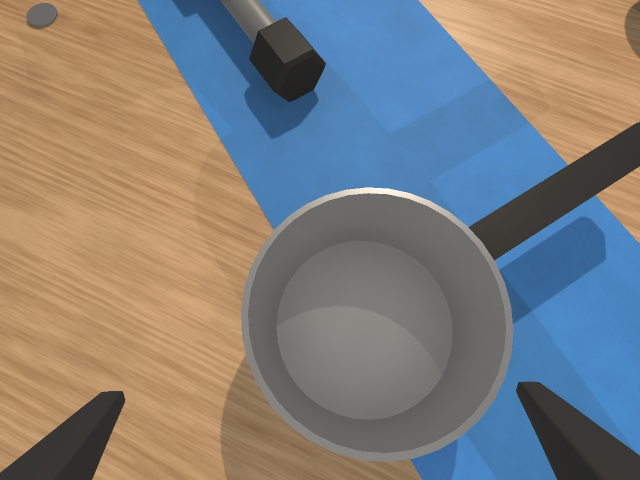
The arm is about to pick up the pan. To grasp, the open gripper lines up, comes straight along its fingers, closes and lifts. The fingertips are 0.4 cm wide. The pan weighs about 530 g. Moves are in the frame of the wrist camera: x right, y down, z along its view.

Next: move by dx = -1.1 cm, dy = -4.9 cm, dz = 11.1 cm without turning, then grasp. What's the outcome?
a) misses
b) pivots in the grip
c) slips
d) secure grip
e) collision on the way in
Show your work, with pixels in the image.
Open fingertips: (204, 230) and (398, 226)
Their height above the table: 5.1 cm
Way in: clear.
The fingers overlap it by 1.6 cm from their tips.
Width at the pads: 2.3 cm
Once gripped, the pads press on it about 5° from head-on.
Weight: about 530 g
Center of mass: (381, 311)
That's more twist than the pads can resist.
Answer: b

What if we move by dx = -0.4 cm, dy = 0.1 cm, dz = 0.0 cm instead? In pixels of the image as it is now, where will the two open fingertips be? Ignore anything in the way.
(108, 399) and (501, 390)

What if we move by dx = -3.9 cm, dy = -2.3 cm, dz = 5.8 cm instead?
(98, 287) and (356, 281)

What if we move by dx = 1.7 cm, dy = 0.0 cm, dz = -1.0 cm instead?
(172, 410) and (603, 400)

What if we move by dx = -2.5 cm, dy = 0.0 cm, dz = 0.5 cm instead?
(43, 389) and (421, 380)
